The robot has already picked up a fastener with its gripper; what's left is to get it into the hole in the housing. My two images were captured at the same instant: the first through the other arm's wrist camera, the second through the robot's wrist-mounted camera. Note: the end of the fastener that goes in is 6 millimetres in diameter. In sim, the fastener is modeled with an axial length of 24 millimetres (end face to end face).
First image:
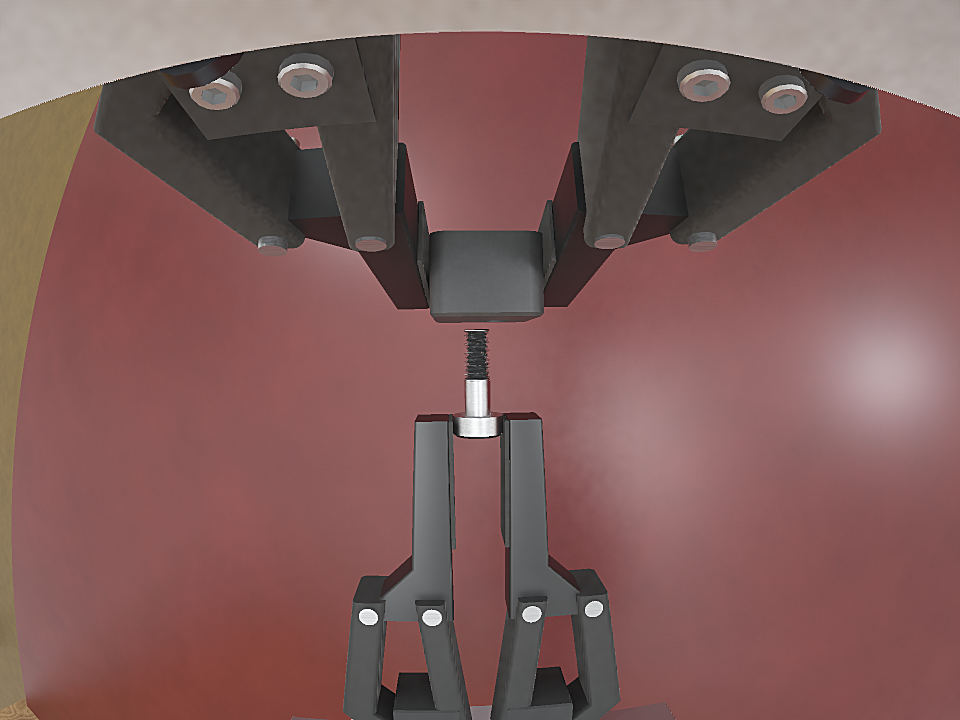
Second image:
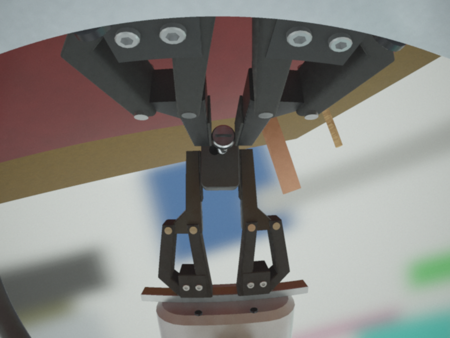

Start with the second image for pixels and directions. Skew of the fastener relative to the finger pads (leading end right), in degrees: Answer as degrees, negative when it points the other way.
0
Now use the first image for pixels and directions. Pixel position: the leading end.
(476, 329)
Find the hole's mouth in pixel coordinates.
(495, 321)
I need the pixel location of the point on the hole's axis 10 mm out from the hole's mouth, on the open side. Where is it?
(496, 365)
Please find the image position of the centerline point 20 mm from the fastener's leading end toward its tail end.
(477, 418)
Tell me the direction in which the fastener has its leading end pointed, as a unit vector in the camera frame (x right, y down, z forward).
[-0.01, -1.00, -0.04]
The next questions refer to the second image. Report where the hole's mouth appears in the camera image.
(214, 149)
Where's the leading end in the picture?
(222, 148)
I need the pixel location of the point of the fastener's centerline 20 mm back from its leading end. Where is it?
(223, 138)
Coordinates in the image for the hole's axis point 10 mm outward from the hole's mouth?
(214, 145)
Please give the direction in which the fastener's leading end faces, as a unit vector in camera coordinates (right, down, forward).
[-0.03, 0.18, 0.98]
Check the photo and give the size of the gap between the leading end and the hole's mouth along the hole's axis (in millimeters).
1.8 mm
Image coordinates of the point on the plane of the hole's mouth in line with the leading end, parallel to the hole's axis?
(222, 149)
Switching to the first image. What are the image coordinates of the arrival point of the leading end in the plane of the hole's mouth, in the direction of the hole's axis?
(476, 321)
